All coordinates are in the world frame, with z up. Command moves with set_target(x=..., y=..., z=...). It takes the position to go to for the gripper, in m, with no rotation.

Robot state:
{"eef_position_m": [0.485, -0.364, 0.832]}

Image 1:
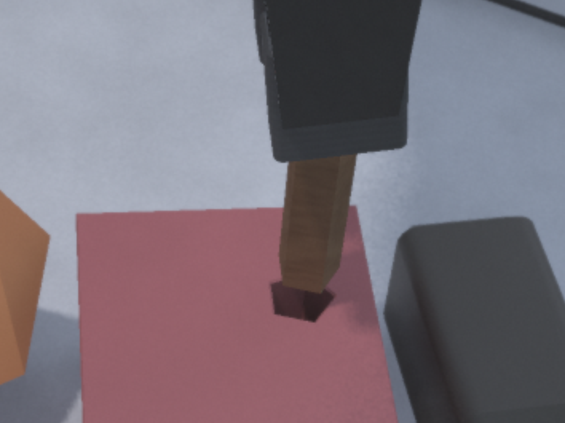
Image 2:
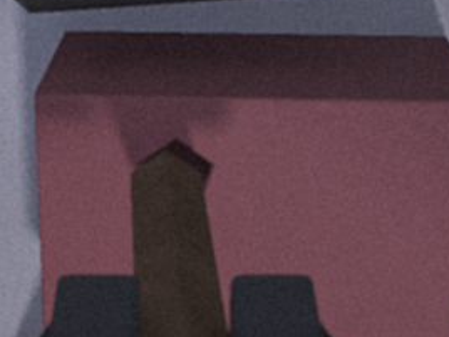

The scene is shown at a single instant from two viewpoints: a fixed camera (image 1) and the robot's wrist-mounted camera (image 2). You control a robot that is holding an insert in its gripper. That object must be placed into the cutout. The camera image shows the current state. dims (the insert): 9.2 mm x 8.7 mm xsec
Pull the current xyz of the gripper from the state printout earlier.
[0.485, -0.364, 0.832]
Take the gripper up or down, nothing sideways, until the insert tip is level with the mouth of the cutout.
set_target(x=0.485, y=-0.364, z=0.827)
